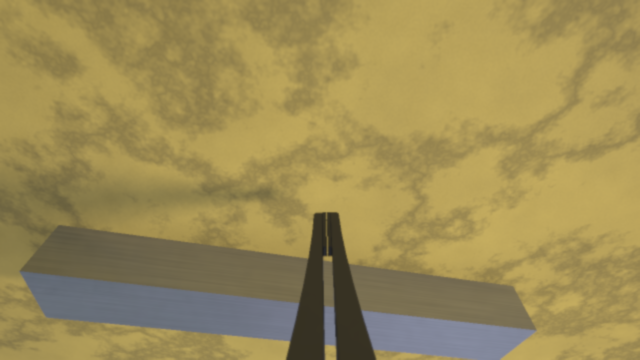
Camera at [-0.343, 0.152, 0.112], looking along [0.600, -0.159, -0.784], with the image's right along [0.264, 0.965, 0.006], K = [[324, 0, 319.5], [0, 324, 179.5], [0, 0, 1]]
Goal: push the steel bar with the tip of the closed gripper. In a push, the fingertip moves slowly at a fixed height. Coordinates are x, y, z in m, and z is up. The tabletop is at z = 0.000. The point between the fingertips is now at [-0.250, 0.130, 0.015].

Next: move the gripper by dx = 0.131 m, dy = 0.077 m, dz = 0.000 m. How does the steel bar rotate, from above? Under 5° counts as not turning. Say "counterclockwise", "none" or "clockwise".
clockwise

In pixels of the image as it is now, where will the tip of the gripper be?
[498, 337]

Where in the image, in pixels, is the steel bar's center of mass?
[300, 300]

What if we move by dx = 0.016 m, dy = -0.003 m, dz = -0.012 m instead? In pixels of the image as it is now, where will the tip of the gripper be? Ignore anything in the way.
[328, 222]

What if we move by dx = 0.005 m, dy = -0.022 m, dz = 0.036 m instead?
[270, 309]
